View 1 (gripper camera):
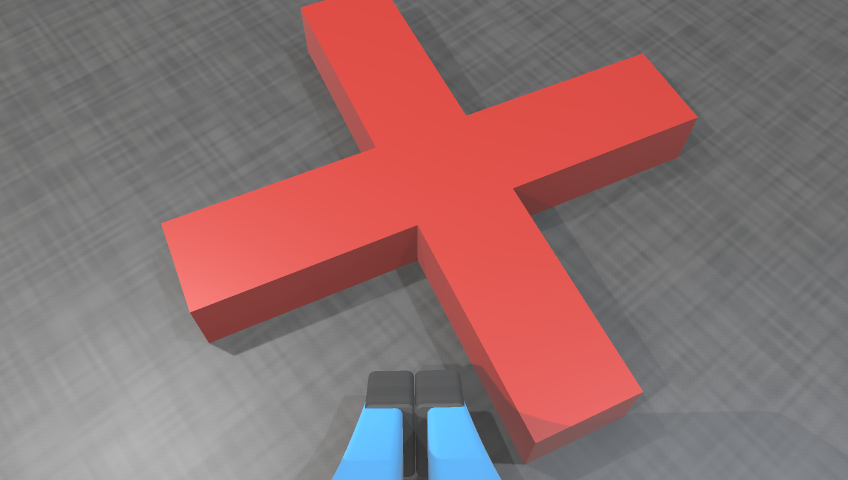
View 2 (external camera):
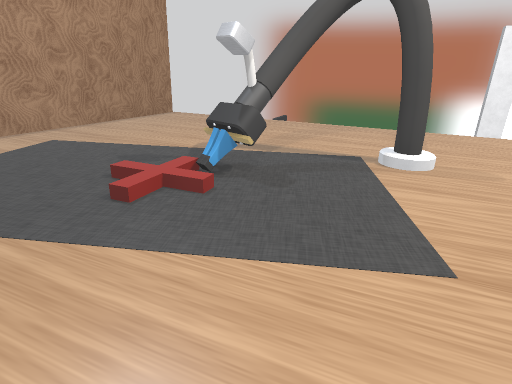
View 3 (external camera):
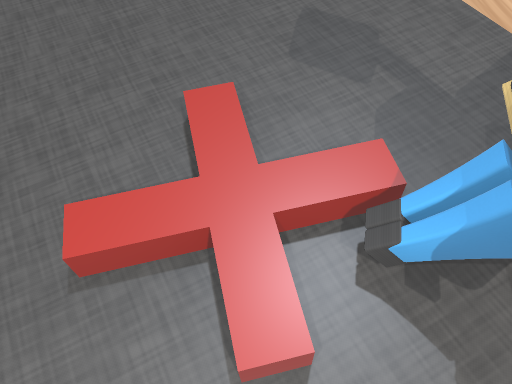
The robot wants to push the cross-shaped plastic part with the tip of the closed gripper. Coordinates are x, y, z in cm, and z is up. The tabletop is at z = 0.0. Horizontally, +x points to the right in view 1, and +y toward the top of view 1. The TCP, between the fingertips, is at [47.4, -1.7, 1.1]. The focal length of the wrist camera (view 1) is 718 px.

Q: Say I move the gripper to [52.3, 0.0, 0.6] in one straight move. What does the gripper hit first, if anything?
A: The cross-shaped plastic part
